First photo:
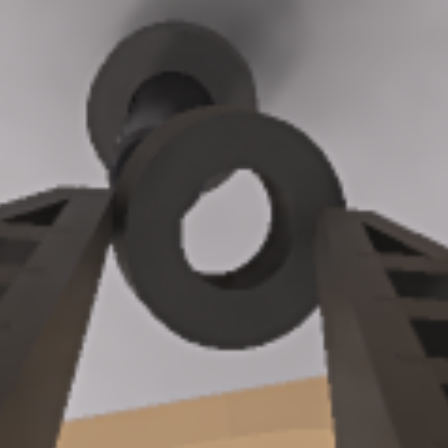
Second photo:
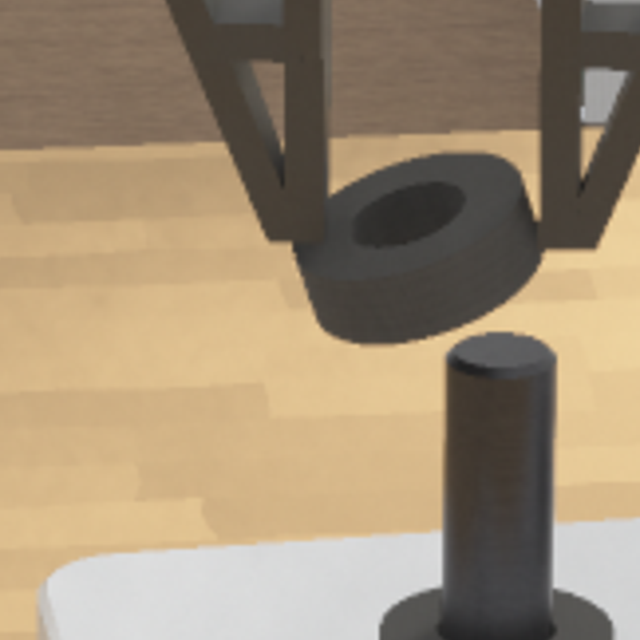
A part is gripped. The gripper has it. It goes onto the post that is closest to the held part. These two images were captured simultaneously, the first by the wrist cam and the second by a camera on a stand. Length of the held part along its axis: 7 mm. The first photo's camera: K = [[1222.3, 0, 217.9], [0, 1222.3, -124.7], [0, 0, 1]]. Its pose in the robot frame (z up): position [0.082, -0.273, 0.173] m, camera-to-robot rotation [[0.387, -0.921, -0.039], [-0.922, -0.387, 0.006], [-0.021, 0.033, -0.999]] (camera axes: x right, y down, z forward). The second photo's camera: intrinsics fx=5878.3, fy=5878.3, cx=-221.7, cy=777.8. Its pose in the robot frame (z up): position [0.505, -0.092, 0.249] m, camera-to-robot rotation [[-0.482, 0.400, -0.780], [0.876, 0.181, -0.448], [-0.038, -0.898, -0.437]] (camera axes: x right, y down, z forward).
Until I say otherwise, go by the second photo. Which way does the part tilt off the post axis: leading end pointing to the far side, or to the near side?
far side

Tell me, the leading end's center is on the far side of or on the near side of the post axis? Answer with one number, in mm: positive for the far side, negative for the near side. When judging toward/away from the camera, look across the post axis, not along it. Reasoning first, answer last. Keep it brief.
The second photo: leading end at (430, 281), post at (501, 349)
The first photo: leading end at (217, 216), post at (156, 176)
Let g be the gap along the axis, d the offset away from the second photo's camera, and s the offset to the right in the second photo
s ≈ -6.4 mm
In the second photo it looks 6.0 mm out along the axis: 0.93 g + 0.37 d = 6.0
In the first photo it looks 2.1 mm out along the axis: 0.28 g + 0.93 d + 0.23 s = 2.1
Solving: g = 5.6 mm, d = 2.2 mm
Answer: 2.2

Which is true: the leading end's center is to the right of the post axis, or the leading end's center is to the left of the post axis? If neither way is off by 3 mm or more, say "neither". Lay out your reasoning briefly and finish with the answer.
Leading end at (430, 281), post at (501, 349)
Gap along the axis ≈ 5.6 mm
Pushed straight on, it lands at (429, 339)
Its miss has a component of 71.7 px left
Scale that way ≈ 11.19 px/mm
Offset = 71.7 / 11.19 = 6.4 mm
Answer: left
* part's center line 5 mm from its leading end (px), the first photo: (232, 225)
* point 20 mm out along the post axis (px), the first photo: (139, 242)
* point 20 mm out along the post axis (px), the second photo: (504, 138)
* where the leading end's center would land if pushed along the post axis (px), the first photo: (218, 198)

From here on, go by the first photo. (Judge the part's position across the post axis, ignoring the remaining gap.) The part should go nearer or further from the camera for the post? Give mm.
Nearer, 1.2 mm.

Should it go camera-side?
Yes.
